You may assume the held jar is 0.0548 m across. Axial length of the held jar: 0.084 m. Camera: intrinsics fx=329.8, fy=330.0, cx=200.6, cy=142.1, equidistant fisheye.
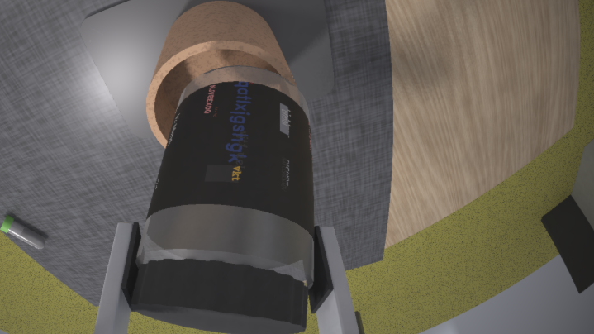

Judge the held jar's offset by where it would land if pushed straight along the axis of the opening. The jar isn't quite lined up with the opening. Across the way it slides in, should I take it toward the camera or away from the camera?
away
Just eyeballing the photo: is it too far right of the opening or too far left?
It's too far right.
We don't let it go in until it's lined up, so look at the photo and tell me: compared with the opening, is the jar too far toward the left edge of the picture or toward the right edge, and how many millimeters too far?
Toward the right edge, 8.7 mm
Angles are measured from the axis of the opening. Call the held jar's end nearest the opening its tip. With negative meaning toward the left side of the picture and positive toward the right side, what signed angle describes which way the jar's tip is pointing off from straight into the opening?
+9°
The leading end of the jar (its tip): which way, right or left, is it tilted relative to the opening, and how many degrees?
Right, 9°
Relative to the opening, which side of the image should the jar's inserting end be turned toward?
Left
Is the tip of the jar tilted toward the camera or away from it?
toward
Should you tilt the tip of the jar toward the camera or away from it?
away
